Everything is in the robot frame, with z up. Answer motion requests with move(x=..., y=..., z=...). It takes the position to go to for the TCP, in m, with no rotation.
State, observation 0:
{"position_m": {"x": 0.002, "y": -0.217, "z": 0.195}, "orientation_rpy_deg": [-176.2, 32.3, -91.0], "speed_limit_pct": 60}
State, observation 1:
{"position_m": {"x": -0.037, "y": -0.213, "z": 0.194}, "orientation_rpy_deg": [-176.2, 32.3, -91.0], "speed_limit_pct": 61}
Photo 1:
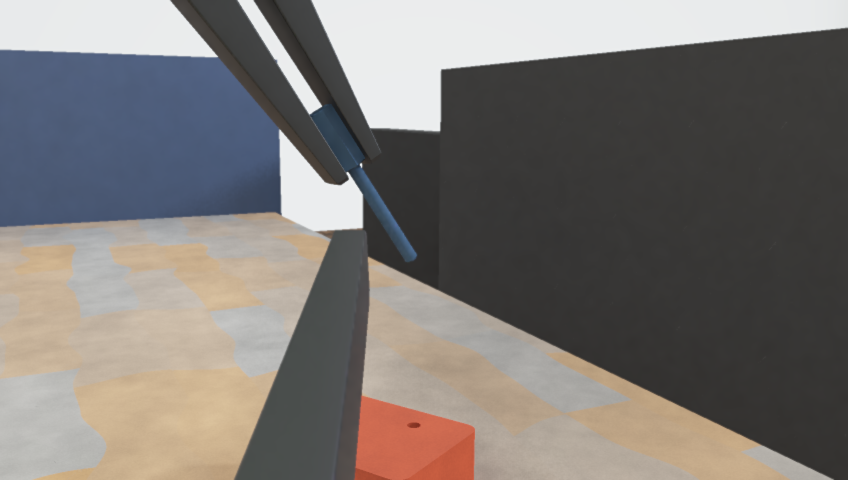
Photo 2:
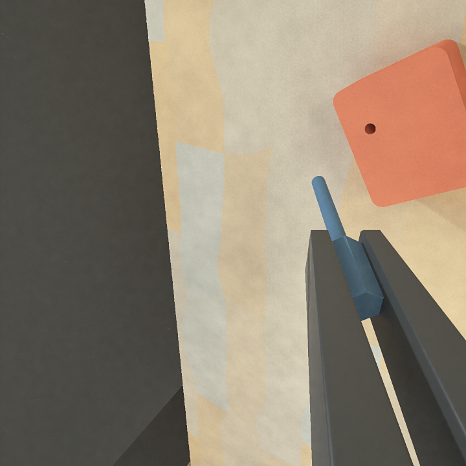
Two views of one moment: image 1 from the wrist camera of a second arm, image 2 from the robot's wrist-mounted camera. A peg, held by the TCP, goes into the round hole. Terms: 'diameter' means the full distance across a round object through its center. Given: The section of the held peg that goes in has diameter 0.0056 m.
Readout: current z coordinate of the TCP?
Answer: 0.194

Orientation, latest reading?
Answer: [-176.2, 32.3, -91.0]

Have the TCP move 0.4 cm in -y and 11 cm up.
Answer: move(x=-0.037, y=-0.217, z=0.304)
